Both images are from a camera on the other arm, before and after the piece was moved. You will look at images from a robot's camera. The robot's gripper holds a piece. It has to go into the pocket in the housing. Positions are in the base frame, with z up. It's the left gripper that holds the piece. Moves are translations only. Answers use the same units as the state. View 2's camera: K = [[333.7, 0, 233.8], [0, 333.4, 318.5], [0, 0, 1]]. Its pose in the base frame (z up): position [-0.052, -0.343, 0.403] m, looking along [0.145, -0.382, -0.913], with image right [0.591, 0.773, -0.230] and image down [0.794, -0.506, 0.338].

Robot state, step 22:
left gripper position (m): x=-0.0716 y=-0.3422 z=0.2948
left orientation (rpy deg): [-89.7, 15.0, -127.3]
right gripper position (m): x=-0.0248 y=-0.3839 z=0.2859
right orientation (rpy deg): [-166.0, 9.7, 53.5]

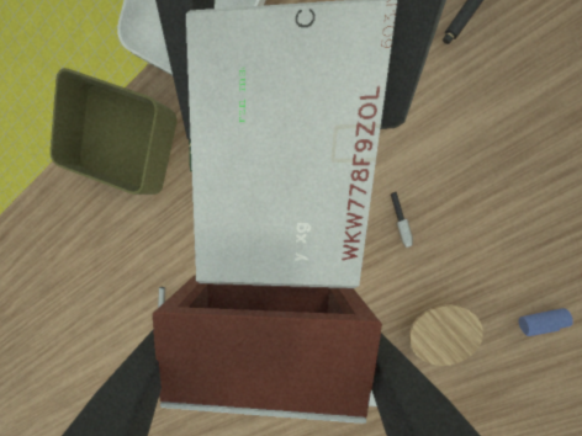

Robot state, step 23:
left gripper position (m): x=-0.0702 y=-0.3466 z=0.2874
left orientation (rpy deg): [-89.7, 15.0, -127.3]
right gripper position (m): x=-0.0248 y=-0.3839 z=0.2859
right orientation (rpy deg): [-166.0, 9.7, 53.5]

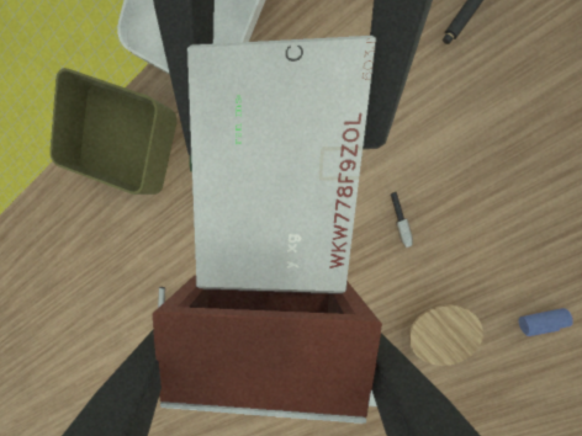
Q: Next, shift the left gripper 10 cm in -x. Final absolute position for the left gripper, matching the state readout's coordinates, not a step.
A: x=-0.1702 y=-0.3466 z=0.2874
